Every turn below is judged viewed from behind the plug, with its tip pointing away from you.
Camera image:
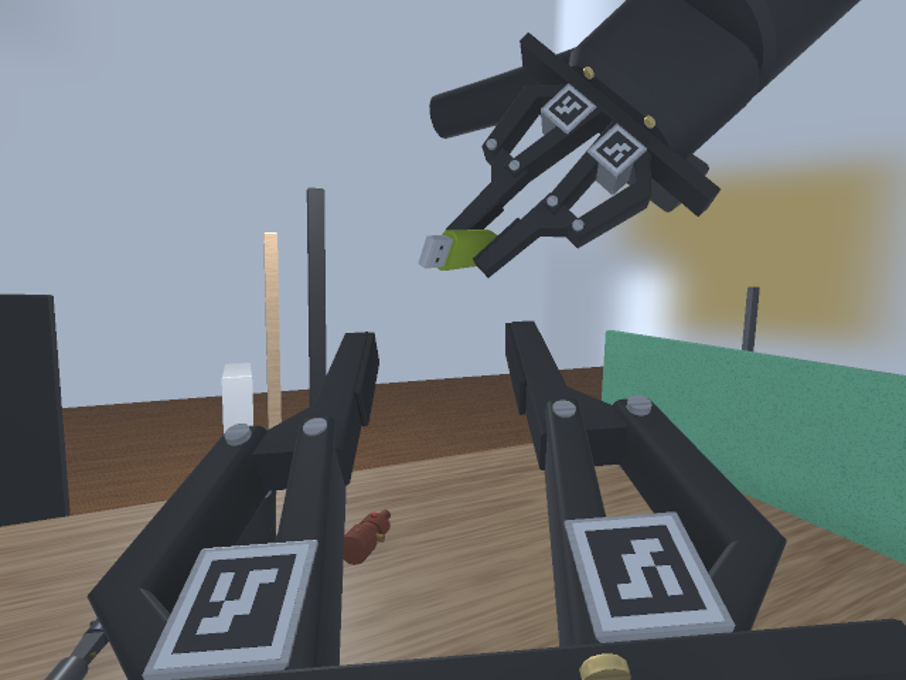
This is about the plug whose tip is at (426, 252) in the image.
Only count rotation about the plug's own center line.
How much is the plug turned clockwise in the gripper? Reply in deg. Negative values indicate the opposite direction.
17

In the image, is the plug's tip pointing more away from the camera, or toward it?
Toward
